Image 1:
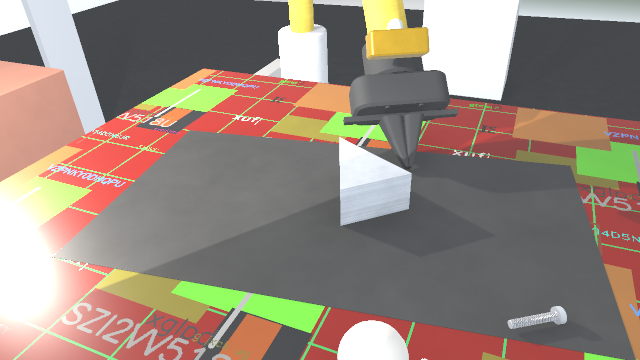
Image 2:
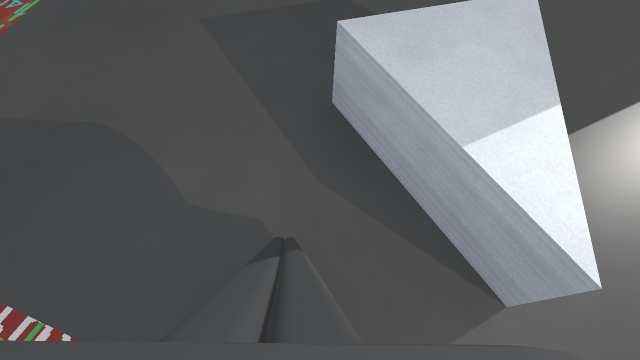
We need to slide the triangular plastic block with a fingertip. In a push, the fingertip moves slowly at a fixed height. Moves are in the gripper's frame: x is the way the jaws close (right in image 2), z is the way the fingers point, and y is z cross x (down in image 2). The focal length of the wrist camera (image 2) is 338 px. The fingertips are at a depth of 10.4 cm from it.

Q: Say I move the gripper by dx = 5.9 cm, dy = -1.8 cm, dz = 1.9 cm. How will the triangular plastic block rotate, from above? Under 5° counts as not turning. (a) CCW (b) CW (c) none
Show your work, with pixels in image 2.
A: The push goes from (285, 250) to (461, 177).
In image 2, it goes mostly right.
The center of mass is at (454, 116). Projected to the push's height, it's at (439, 140).
The push's line passes below the center of mass.
Pushing right, below the center of mass, turns it counterclockwise.
Answer: a
